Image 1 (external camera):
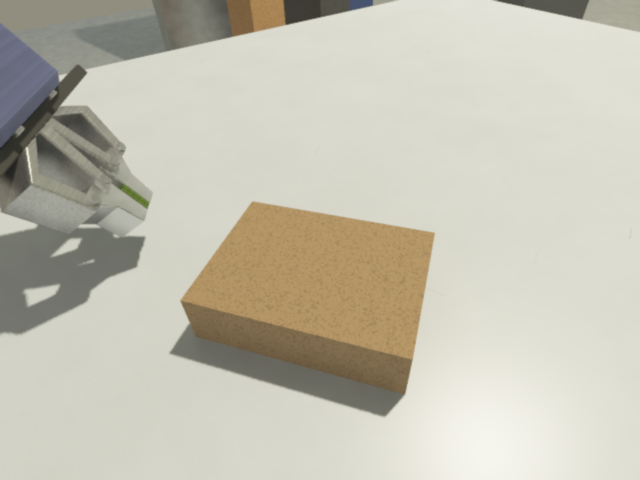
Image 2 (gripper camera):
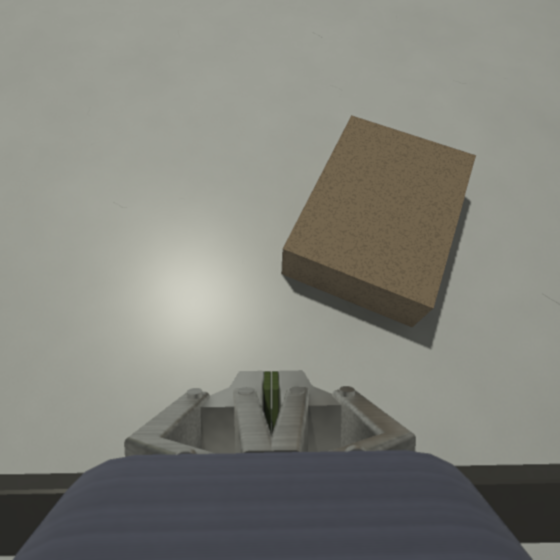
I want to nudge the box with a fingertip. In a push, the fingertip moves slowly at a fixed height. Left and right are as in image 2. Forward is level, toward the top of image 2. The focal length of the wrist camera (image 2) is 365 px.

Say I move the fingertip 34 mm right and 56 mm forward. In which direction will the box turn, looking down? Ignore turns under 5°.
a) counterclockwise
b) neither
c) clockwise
b
